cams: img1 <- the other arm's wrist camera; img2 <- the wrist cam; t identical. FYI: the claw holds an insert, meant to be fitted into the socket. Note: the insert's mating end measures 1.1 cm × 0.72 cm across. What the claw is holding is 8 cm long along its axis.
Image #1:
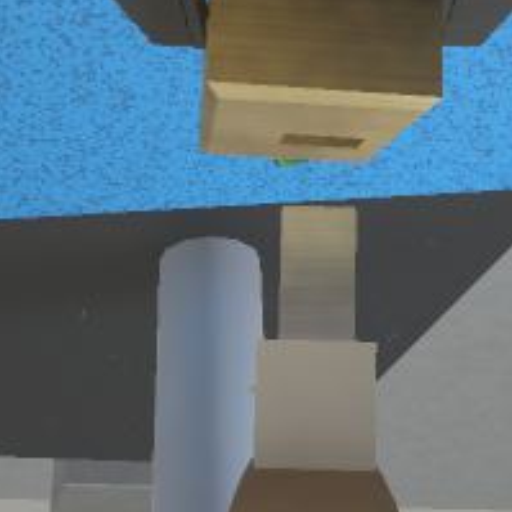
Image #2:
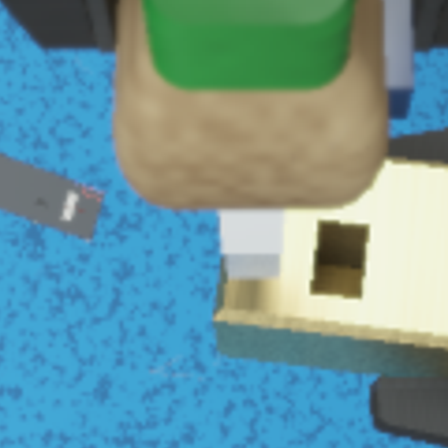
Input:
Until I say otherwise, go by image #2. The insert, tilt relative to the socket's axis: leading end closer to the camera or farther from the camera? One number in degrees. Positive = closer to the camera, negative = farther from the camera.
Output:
-0.8
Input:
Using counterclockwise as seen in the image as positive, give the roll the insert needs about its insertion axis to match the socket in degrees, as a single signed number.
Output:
-7.0
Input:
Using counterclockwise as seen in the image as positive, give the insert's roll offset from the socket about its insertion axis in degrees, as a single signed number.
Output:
7.0
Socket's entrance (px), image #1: (321, 141)
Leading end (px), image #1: (318, 209)
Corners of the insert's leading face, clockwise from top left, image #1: (283, 205), (354, 207), (351, 213), (284, 211)
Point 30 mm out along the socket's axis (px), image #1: (313, 359)
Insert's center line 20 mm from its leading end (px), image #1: (315, 343)
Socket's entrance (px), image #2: (340, 259)
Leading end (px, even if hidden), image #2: (254, 240)
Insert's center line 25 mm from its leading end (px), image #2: (253, 170)
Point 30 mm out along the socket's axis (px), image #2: (349, 176)
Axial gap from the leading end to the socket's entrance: 8.2 mm
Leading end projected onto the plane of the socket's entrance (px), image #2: (255, 260)
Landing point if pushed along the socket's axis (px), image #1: (320, 156)
